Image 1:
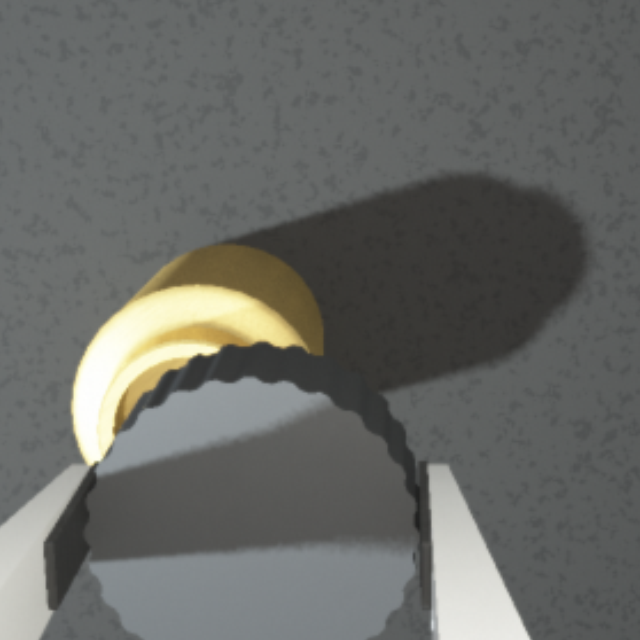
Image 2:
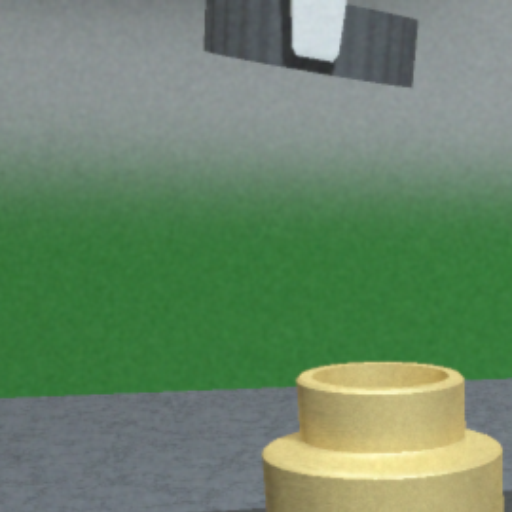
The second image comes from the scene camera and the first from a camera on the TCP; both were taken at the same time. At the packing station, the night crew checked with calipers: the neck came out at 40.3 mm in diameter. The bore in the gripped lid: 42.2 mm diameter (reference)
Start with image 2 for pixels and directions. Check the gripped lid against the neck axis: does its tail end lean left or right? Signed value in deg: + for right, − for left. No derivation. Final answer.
7.2

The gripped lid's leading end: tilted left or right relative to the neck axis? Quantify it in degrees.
left, 7.2°

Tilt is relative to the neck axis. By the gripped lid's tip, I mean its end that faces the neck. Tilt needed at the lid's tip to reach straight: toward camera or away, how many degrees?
Toward, 3.2°

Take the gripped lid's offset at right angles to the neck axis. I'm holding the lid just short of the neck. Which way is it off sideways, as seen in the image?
Left.

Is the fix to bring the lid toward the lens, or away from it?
Toward the lens, 19.5 mm.

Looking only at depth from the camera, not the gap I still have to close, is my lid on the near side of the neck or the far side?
It's on the far side.

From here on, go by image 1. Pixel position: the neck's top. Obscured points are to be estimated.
[188, 430]

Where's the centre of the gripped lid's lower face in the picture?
[264, 487]

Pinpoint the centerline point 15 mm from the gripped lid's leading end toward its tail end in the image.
[252, 534]

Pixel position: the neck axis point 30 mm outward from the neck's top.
[169, 475]

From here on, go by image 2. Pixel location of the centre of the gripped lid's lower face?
[310, 69]

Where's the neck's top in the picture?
[381, 375]

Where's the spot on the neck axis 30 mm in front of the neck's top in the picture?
[375, 251]

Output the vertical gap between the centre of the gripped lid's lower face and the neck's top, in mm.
70.8 mm

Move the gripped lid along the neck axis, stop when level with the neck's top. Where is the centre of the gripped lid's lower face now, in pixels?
[327, 362]

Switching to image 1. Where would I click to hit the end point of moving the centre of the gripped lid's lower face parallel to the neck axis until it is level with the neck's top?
[282, 378]

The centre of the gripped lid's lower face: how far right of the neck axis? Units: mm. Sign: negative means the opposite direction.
16.2

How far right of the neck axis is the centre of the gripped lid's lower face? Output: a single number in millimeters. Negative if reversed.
16.2
